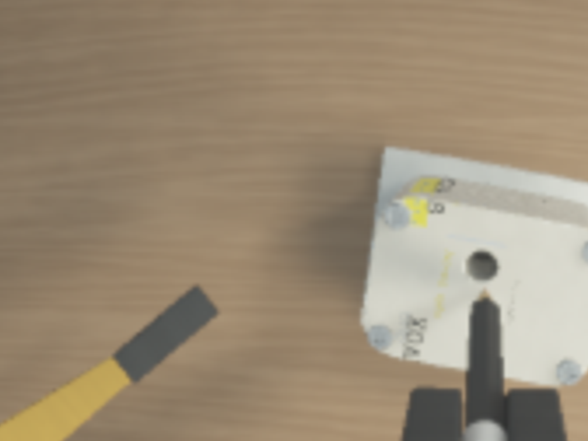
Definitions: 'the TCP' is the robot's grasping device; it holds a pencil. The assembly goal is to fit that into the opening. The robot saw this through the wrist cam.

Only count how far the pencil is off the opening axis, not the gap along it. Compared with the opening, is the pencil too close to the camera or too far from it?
Too far

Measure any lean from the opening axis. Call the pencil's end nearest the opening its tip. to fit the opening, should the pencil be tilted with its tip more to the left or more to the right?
right

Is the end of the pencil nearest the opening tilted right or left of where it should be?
left

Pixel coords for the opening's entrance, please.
(481, 266)

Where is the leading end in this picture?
(484, 289)

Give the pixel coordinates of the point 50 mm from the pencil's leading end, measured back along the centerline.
(484, 362)

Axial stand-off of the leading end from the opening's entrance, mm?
Hard to tell at this size: roughly 0 to 21 mm. A closer look would help.

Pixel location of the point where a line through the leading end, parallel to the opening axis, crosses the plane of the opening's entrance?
(485, 288)

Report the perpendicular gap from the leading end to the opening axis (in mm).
6 mm
